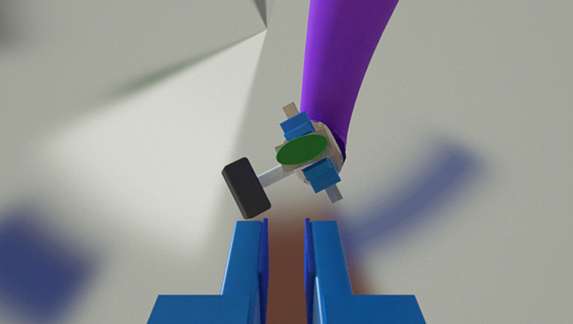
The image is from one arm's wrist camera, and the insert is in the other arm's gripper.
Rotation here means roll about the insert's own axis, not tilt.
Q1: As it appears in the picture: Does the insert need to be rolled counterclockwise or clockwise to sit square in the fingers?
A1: counterclockwise
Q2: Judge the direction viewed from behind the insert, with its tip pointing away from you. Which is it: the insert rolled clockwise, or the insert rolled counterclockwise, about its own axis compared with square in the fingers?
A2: counterclockwise
